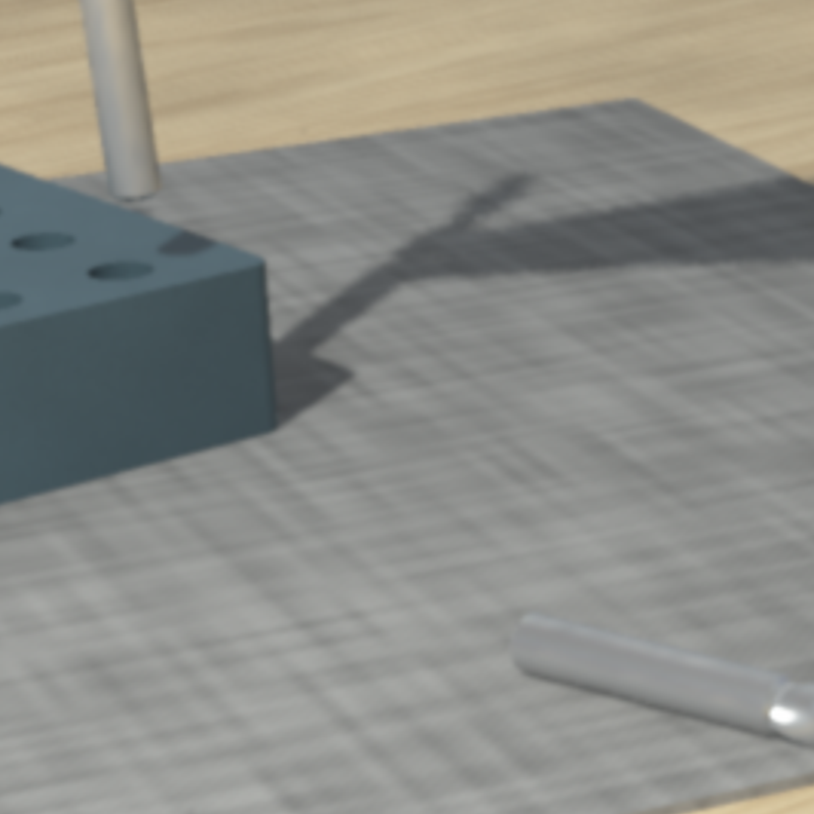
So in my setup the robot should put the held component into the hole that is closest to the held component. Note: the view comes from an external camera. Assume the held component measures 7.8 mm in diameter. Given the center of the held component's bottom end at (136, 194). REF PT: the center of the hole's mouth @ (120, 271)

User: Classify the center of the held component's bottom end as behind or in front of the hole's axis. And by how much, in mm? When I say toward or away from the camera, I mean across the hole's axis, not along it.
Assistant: in front, 1.4 mm

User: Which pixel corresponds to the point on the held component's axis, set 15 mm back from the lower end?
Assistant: (121, 96)

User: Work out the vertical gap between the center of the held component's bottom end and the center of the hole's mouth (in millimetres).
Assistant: 11.9 mm

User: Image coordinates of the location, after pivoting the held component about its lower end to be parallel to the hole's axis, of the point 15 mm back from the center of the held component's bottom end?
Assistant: (127, 94)

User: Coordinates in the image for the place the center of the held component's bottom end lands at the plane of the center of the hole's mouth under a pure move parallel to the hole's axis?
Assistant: (143, 272)

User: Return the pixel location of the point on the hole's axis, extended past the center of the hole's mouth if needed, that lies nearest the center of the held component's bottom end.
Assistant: (113, 193)
